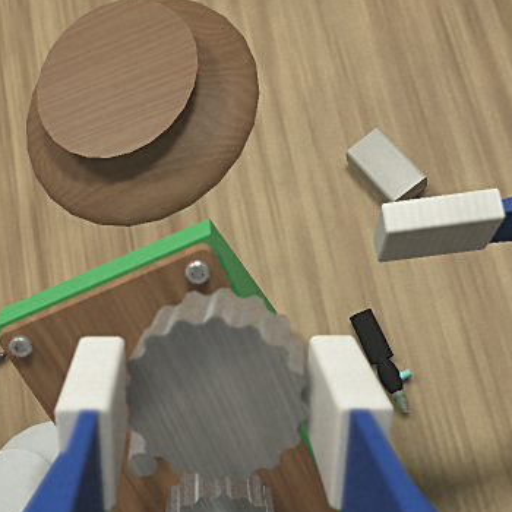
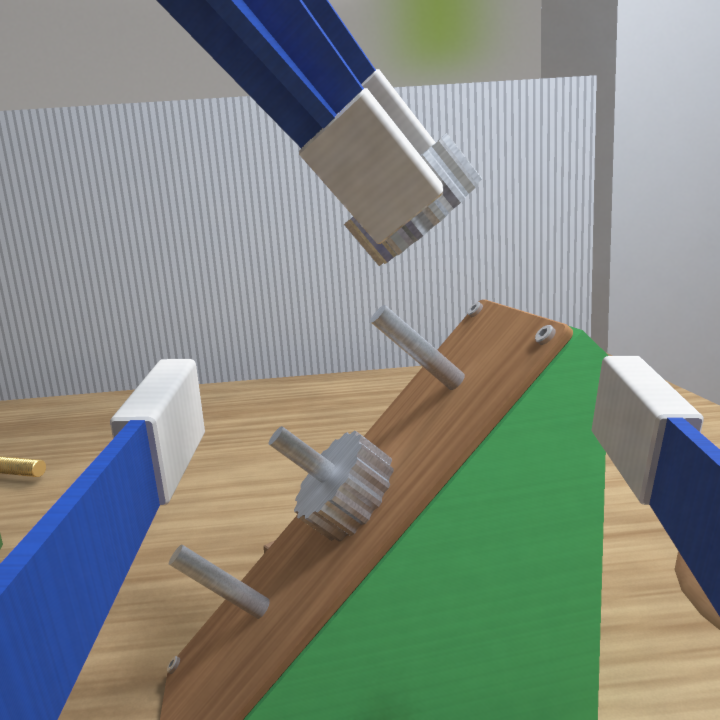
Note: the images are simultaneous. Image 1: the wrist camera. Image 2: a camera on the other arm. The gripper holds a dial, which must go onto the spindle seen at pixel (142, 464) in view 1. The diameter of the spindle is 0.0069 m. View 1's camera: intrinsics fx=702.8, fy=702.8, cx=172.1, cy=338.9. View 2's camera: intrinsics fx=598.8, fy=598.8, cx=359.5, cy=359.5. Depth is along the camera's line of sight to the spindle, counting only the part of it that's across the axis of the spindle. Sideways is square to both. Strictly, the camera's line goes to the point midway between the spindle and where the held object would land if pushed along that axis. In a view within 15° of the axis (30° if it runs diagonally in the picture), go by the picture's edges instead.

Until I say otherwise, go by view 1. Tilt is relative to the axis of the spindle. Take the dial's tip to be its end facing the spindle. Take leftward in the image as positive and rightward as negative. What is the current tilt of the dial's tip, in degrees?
-9°

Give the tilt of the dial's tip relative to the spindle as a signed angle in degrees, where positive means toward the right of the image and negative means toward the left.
+9°

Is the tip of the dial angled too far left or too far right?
Too far right

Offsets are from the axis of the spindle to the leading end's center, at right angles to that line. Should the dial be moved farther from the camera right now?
Yes

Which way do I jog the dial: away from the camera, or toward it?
away

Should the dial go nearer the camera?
No

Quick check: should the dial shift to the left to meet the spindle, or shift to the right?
It should shift to the left.

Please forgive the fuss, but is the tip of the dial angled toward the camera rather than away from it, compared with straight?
No

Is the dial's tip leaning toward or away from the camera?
It's leaning away from the camera.
